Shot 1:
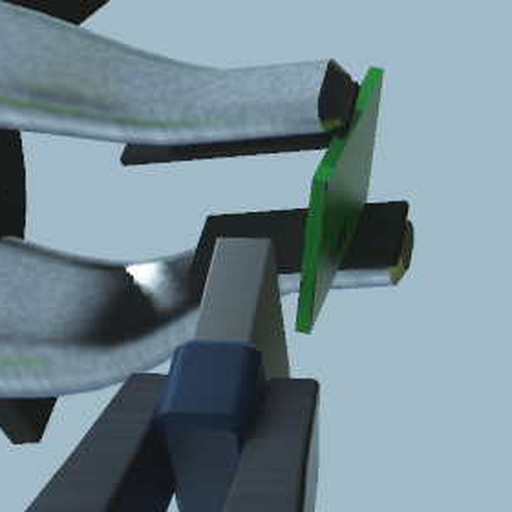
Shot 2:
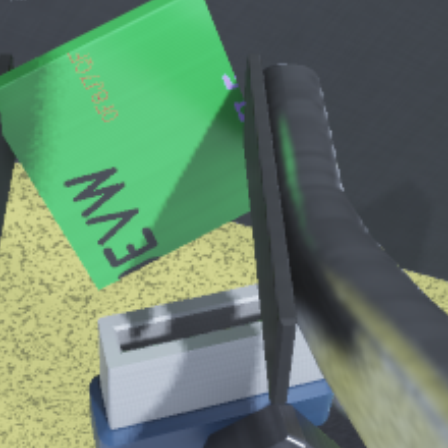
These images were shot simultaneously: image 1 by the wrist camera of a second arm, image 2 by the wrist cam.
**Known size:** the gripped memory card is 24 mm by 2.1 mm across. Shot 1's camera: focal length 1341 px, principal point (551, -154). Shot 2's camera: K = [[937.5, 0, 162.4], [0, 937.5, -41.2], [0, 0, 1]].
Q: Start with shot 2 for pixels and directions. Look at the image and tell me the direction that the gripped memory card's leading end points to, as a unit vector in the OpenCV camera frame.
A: [0.33, 0.78, 0.54]
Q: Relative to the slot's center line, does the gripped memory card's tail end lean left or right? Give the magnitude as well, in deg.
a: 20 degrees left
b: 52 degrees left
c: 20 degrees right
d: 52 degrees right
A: a
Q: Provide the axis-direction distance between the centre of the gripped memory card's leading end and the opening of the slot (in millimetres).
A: 9.6 mm
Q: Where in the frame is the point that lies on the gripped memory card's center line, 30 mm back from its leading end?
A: (96, 51)
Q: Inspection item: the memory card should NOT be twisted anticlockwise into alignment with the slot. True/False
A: True
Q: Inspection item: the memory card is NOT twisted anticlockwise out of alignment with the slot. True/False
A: False
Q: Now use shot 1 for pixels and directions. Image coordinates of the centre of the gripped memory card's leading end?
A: (310, 259)
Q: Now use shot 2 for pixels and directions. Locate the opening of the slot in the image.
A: (219, 317)
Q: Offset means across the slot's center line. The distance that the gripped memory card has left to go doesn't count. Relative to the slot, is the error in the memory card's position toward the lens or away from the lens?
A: Away from the lens
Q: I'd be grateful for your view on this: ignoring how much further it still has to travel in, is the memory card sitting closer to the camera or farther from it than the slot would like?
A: farther
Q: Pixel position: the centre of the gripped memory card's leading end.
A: (188, 236)
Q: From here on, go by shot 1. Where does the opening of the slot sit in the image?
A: (255, 309)
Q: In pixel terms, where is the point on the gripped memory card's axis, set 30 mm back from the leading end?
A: (365, 142)
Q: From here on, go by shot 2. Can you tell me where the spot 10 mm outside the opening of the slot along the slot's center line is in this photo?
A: (223, 266)
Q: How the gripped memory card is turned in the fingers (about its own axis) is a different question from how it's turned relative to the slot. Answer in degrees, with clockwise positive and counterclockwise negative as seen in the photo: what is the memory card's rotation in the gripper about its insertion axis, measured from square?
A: -19°
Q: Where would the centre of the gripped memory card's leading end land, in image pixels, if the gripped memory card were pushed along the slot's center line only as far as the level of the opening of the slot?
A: (186, 285)
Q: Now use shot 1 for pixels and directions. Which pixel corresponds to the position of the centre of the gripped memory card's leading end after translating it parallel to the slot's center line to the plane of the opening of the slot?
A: (298, 323)
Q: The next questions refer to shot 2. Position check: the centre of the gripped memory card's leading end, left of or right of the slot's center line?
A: Left
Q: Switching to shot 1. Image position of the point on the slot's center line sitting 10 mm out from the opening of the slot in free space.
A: (269, 242)
